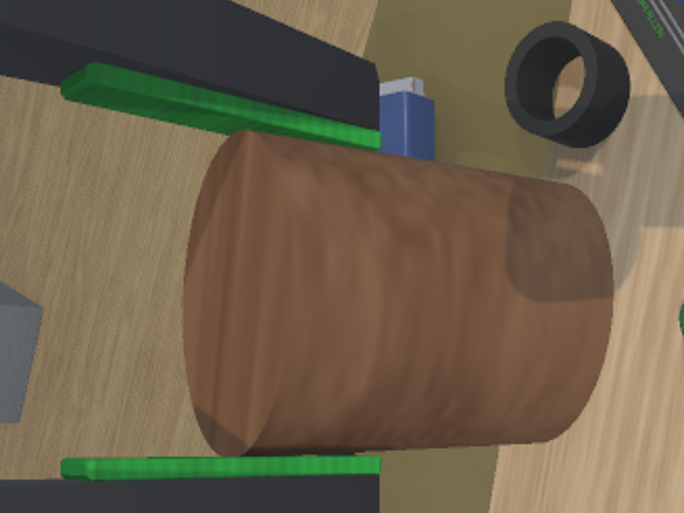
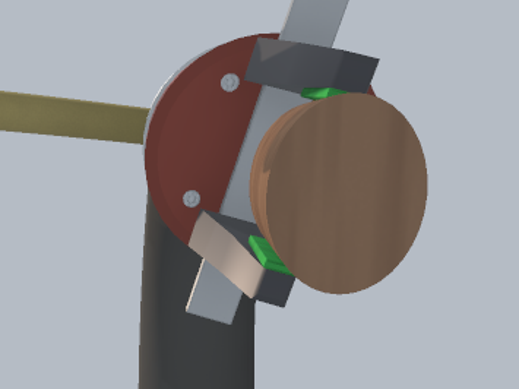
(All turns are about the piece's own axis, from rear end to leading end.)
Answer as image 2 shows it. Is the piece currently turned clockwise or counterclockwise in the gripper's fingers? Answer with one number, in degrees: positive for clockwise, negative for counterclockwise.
-17
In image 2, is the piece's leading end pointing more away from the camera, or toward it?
toward
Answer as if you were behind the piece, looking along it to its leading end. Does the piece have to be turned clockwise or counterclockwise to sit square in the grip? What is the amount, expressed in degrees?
17° counterclockwise
